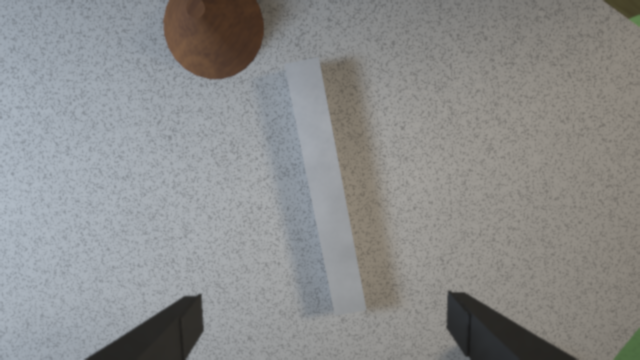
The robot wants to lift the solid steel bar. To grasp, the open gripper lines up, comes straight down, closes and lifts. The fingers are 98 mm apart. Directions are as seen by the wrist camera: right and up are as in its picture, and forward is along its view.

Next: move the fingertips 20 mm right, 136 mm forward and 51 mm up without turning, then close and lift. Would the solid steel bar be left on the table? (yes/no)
no

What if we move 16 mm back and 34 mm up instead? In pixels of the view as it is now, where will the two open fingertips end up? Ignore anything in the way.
[186, 236] and [465, 232]

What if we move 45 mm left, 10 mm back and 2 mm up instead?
[71, 318] and [335, 315]
